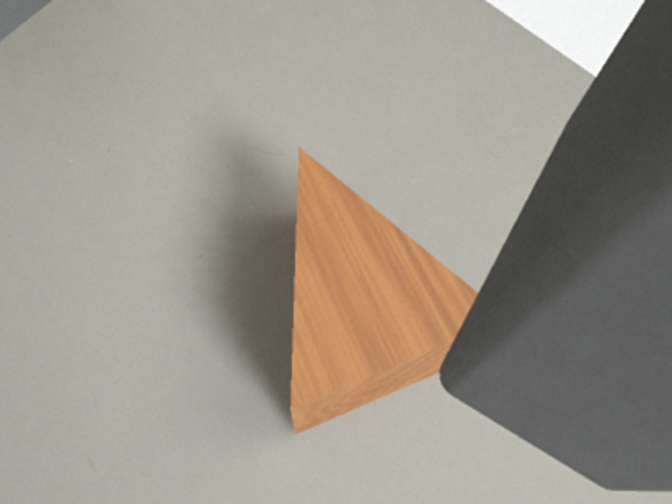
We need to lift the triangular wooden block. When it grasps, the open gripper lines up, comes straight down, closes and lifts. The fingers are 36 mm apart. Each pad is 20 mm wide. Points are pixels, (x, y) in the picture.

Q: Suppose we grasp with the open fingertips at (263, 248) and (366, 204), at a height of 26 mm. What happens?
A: It's held firmly, and lifts cleanly.
